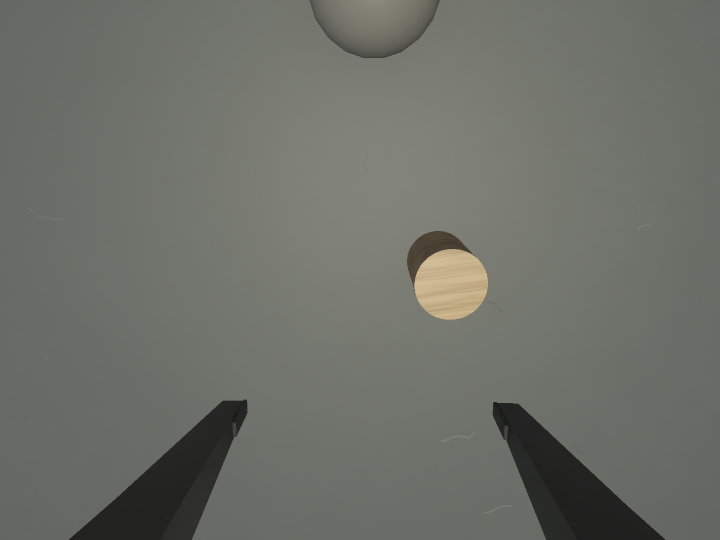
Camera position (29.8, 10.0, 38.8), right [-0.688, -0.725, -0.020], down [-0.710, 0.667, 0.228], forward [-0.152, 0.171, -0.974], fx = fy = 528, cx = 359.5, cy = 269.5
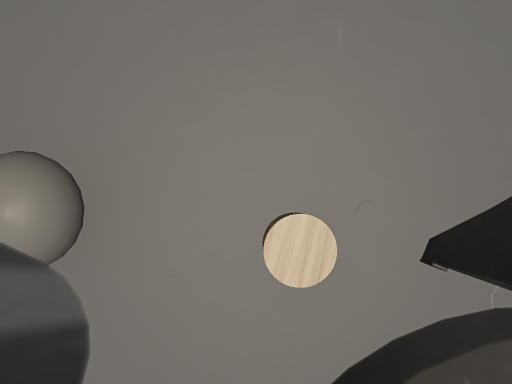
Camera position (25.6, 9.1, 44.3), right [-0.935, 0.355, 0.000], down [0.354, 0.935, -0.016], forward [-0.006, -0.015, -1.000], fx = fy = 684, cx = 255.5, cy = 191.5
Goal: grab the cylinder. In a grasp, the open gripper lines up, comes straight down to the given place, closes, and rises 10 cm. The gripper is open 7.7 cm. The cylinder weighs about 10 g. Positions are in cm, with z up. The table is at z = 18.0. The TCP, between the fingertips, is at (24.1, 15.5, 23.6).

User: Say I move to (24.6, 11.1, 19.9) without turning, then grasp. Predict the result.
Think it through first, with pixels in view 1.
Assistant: Open fingertips: (340, 274) and (551, 275)
Their height above the table: 1.9 cm
Way in: clear.
The fingers overlap it by 1.9 cm from their tips.
Width at the pads: 2.3 cm
Once gripped, the pads press on it head-on.
Weight: about 10 g
Center of mass: (443, 271), 0.1 cm horizontally from the middle of where it's gripped
The pads can hold that.
Answer: It's held firmly, and lifts cleanly.

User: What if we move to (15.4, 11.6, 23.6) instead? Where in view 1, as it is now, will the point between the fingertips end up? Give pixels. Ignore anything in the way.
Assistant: (637, 512)

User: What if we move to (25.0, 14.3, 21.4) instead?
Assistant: (376, 338)

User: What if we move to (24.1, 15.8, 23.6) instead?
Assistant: (360, 414)

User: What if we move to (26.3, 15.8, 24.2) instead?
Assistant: (309, 372)
